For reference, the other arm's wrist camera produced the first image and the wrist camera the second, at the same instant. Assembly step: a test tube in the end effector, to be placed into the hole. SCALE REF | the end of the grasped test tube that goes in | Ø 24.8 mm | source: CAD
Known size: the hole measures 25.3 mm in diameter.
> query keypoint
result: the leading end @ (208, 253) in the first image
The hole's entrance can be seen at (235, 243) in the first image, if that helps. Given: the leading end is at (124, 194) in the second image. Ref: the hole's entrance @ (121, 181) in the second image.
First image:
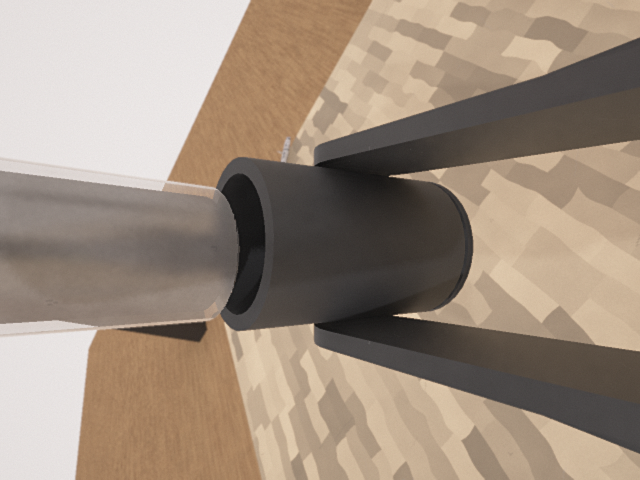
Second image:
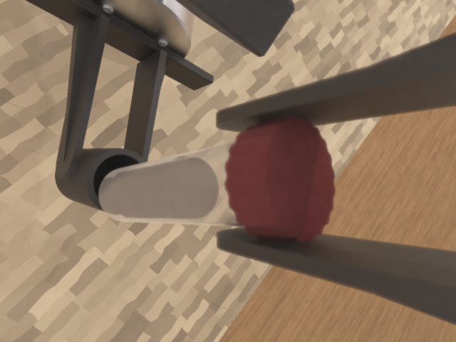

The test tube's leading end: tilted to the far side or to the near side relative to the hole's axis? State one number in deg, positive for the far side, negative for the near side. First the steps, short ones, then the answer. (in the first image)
If it were straight, the test tube would be seen about 72° from end-on
It's seen about 64° from end-on
Its rear end leans 72 - 64 = 8° to the near side, so its leading end points to the far side
=> 8
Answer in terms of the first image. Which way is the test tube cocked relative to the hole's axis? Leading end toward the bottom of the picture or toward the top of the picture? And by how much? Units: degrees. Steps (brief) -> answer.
Leading end at (208, 253)
20 mm back along its center line: (89, 250)
If it were straight, that would be at (85, 253)
The difference has a component of 3.7 px toward the top of the picture
At about 6.32 px/mm, that's 3.7 / 6.32 = 0.6 mm
Its rear end leans asin(0.6 / 20) = 2° that way, so its leading end points toward the bottom of the picture
=> 2 degrees down
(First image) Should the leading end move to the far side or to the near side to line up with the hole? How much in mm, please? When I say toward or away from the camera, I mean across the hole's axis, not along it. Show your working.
The first image: leading end at (208, 253), hole at (235, 243)
The second image: leading end at (124, 194), hole at (121, 181)
Let g be the gap along the axis, d the offset away from the first image's camera, and s the offset downward in the first image
s ≈ 1.8 mm
In the first image it looks 4.8 mm out along the axis: 0.93 g + 0.37 d = 4.8
In the second image it looks 5.7 mm across the axis (down is positive): 1.0 d + 0.04 s = 5.7
Solving: g = 2.9 mm, d = 5.6 mm
=> 5.6 mm to the near side
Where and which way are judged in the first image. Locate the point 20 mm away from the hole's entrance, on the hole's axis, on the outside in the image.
(111, 242)
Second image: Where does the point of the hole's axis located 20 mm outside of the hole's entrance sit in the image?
(142, 184)
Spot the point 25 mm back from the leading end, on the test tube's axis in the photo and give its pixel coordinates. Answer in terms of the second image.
(153, 192)
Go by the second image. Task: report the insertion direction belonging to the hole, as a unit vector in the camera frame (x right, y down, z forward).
[-0.71, -0.06, 0.70]
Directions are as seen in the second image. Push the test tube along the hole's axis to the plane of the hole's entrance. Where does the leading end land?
(122, 194)
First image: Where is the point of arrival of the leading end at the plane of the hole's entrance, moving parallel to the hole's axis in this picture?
(223, 253)
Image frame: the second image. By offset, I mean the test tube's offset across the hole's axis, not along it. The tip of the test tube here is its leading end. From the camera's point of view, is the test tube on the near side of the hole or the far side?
The far side.
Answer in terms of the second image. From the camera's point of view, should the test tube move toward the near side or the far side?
Toward the near side.
